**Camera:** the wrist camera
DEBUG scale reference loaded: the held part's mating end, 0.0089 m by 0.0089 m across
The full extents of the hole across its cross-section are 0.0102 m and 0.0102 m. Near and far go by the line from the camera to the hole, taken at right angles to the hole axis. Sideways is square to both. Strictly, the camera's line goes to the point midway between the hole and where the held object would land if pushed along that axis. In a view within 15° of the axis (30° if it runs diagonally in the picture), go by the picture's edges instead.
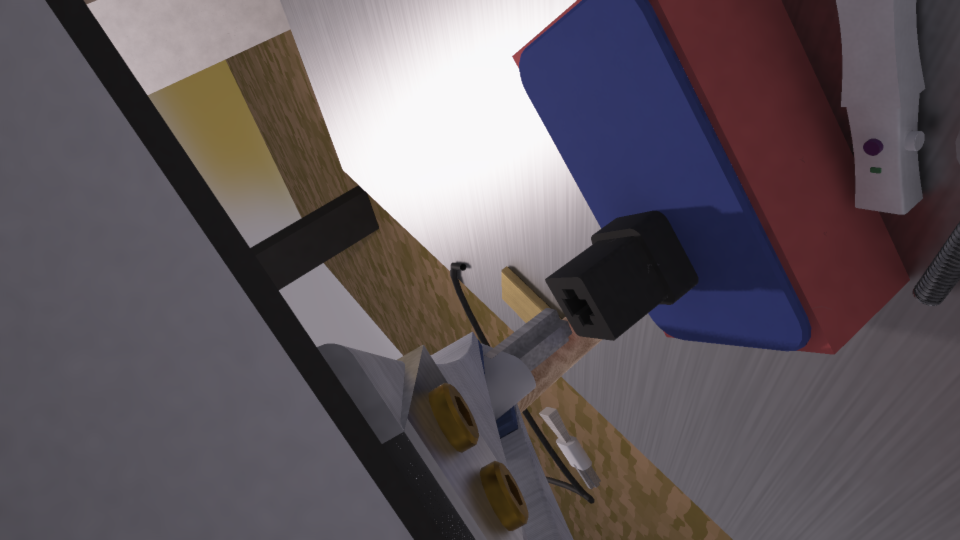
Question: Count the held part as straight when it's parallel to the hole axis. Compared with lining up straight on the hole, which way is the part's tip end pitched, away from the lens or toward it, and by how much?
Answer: Away from the lens, 4°

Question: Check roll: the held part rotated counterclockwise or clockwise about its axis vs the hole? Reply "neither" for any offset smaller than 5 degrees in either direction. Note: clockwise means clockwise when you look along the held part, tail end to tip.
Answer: Clockwise

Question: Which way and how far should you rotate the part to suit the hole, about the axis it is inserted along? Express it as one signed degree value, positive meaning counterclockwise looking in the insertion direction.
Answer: +11°

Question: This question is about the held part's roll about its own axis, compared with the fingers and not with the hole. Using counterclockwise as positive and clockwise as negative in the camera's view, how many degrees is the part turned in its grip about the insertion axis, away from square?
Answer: -11°

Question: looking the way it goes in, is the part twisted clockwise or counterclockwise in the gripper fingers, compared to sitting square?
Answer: clockwise
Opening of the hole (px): [578, 308]
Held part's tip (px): [558, 323]
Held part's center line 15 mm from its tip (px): [512, 359]
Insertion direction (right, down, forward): [0.78, -0.53, 0.33]
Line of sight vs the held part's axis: 63 degrees
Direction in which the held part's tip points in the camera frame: [0.76, -0.52, 0.40]
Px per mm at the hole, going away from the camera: 1.7
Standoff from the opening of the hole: 6 mm
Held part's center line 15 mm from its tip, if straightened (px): [510, 360]
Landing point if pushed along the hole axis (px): [578, 308]
